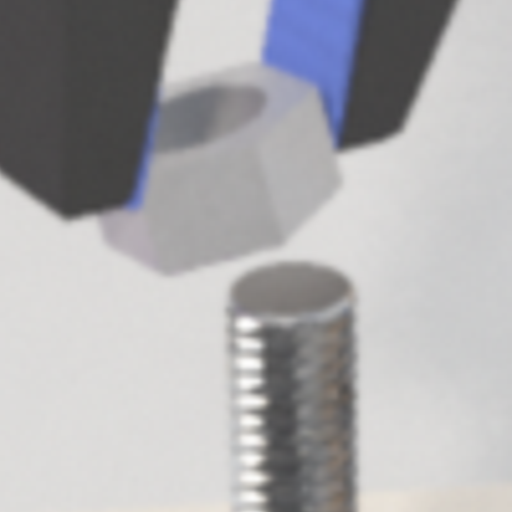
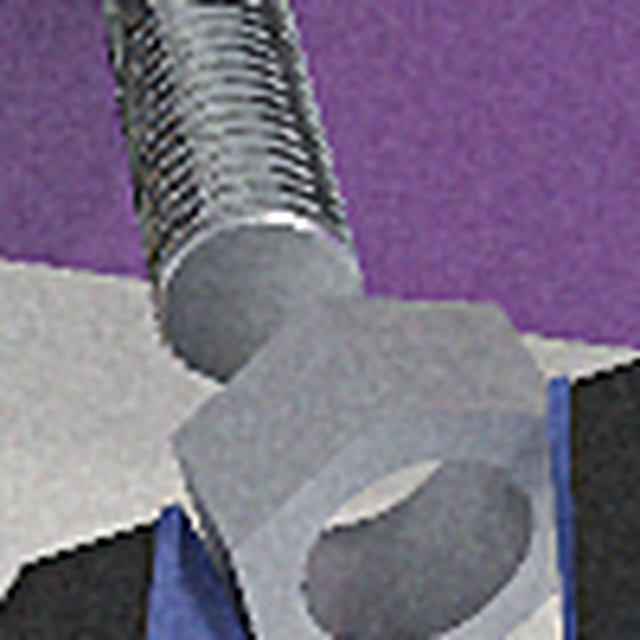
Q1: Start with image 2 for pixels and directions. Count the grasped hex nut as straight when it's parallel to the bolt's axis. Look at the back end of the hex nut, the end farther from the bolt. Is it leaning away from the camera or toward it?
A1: Away

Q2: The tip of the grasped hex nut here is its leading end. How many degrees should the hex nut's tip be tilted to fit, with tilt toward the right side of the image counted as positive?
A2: 12°

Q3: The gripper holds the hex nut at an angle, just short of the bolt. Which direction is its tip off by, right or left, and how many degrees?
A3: Left, 12 degrees

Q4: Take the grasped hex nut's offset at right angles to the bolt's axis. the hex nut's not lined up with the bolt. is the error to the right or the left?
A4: to the right

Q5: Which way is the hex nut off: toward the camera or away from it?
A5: Away from the camera, 4.1 mm.
